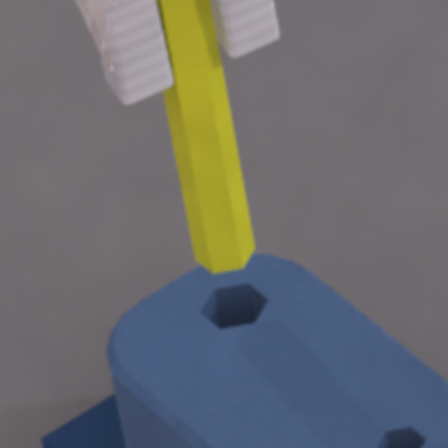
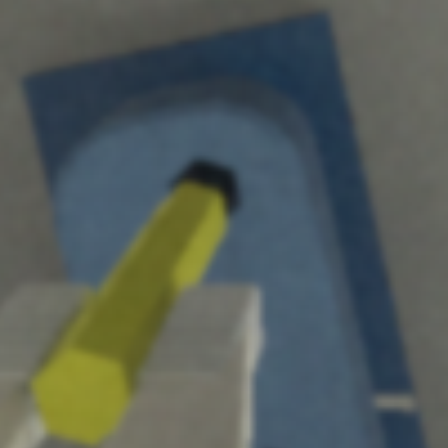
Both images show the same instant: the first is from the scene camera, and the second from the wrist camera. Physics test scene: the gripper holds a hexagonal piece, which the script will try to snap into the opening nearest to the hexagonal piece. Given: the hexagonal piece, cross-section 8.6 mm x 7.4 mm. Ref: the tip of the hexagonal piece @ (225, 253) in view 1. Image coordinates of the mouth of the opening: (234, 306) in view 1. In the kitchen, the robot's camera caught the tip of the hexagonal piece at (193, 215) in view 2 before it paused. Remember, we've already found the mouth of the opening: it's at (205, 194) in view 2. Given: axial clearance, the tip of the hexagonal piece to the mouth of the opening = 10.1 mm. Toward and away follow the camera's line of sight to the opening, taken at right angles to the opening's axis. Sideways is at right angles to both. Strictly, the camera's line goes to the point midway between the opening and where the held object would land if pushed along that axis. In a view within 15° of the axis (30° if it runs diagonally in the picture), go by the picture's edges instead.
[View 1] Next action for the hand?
It's lined up and straight, so push it straight in.
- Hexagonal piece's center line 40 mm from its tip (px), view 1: (183, 33)
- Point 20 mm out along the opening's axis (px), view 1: (215, 200)
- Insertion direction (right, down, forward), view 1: [0.07, 0.78, 0.62]
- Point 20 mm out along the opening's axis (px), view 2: (179, 237)
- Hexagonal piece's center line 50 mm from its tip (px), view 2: (102, 363)
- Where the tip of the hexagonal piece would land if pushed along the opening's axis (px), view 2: (205, 194)
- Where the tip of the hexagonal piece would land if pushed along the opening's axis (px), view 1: (234, 306)
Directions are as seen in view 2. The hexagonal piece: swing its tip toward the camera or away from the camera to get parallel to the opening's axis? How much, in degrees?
0 deg
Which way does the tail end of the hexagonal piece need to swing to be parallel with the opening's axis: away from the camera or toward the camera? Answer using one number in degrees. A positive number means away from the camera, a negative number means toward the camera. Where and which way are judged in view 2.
0
